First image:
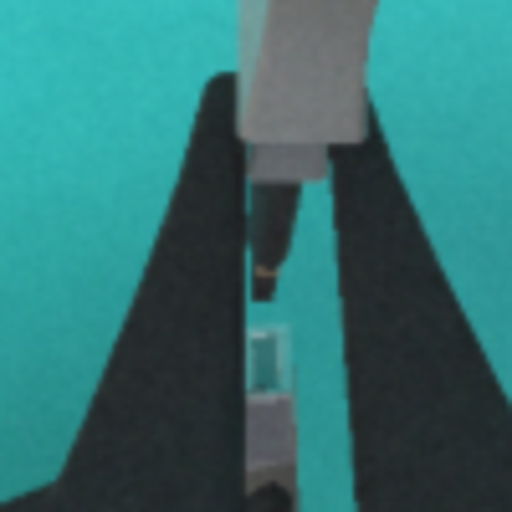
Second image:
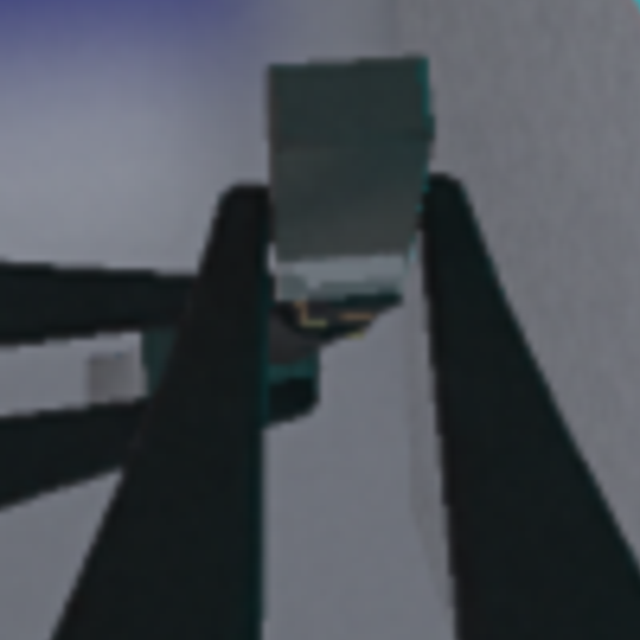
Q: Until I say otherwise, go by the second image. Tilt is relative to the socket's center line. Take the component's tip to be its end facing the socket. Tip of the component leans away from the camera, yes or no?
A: No

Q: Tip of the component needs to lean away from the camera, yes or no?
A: Yes

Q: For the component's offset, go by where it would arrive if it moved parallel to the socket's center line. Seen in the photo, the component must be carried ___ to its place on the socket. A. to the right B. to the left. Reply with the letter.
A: B

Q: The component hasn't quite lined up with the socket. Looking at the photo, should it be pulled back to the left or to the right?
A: It should be pulled back to the left.

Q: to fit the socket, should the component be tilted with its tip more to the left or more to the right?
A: left

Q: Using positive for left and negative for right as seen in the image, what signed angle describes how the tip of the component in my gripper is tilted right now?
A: -18.1°
